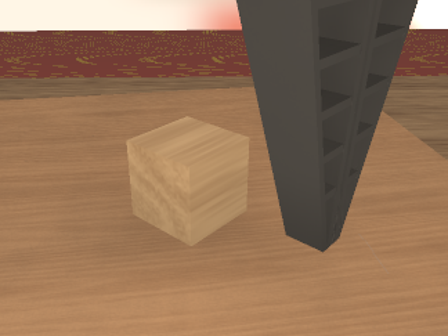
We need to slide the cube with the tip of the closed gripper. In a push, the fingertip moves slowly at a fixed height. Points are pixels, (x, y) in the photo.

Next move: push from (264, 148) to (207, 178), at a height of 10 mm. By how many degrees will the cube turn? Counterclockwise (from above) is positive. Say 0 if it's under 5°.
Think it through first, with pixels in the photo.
In the photo, it goes mostly left.
The center of mass is at (189, 177). Projected to the push's height, it's at (189, 187).
The push's line passes through the center of mass.
Pushing left, through the center of mass, slides it with almost no turn.
Answer: 0
